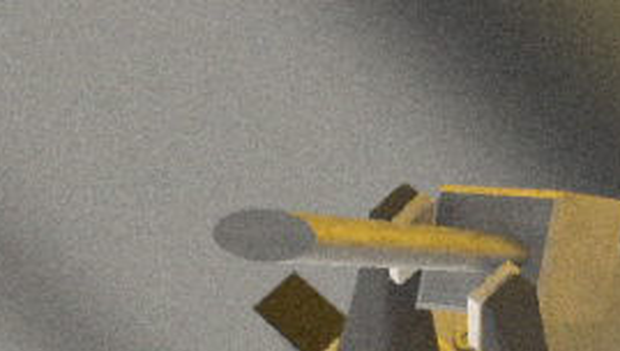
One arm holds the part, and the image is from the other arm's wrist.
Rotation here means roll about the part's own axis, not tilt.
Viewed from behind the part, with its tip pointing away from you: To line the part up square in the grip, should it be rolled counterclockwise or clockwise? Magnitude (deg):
Counterclockwise, 31.5 deg
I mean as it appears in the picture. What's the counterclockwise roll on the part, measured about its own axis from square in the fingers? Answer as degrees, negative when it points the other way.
+31.5
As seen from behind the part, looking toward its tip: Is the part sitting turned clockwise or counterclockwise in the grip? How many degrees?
Clockwise, 31.5 deg
